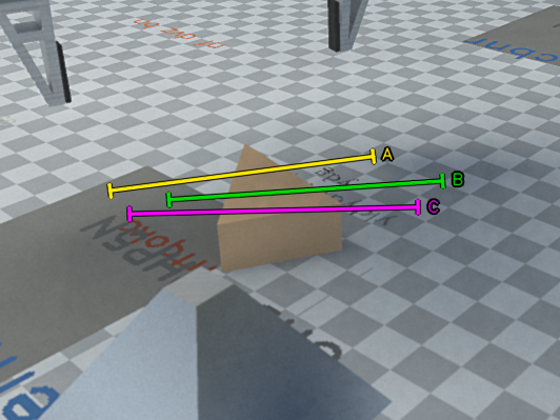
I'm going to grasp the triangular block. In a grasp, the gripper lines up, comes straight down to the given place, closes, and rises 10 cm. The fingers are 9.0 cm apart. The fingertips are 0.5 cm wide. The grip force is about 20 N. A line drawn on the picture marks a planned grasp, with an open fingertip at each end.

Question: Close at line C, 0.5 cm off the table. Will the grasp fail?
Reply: No
